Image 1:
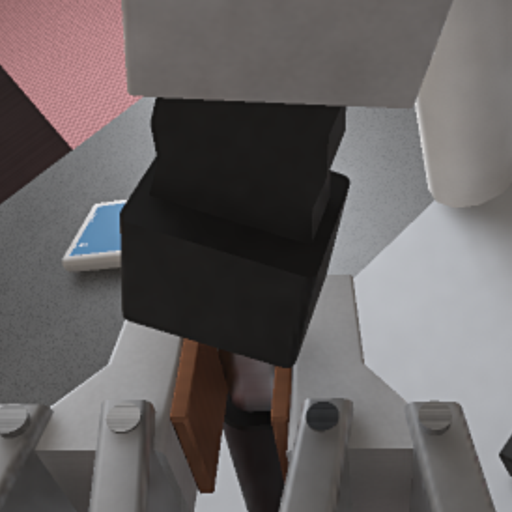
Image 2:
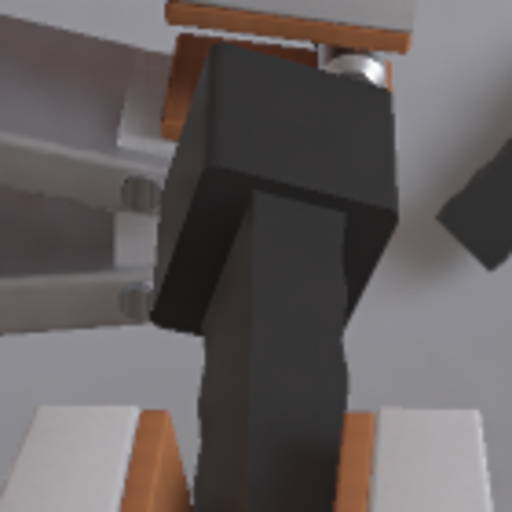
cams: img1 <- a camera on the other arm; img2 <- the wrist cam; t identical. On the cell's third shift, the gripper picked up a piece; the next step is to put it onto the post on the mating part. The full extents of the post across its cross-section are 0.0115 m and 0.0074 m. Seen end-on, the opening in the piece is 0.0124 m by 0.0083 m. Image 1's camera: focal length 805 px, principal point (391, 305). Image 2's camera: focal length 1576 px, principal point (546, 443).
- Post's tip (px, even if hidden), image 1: (241, 292)
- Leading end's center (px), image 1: (229, 293)
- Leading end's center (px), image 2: (274, 146)
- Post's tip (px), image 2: (352, 108)
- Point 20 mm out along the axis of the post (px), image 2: (354, 201)
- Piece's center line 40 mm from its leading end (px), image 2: (268, 449)
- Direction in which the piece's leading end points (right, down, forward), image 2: [-0.09, -0.79, 0.61]
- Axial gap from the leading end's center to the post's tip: 0.95 cm
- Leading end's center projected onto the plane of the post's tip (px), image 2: (276, 104)
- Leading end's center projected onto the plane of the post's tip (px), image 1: (239, 335)

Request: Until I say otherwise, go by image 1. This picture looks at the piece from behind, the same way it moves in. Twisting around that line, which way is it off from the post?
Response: Clockwise.

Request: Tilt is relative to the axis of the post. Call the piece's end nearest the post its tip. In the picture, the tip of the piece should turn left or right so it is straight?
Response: right

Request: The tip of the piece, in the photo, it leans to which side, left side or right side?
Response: left

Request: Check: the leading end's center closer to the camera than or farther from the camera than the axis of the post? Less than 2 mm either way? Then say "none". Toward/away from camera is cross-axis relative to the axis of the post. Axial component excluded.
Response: Closer

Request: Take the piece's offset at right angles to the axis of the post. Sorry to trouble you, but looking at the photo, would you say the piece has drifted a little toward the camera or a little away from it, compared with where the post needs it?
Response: toward

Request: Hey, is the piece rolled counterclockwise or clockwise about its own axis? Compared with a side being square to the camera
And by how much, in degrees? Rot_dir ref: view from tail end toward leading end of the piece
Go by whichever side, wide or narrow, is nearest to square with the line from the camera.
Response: Clockwise, 13 degrees
